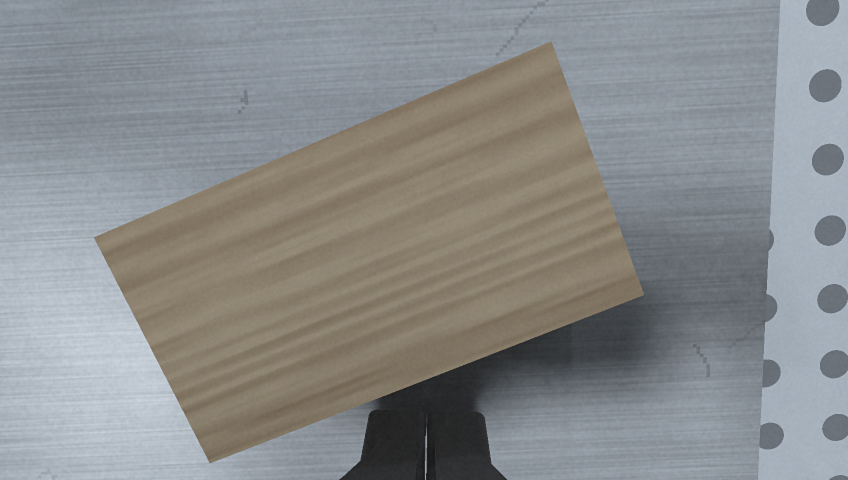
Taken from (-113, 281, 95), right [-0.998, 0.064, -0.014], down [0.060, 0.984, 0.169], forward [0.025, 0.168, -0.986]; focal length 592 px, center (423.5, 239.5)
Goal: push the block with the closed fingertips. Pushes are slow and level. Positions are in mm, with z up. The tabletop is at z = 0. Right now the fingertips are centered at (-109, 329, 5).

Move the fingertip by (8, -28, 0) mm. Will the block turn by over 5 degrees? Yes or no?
Yes
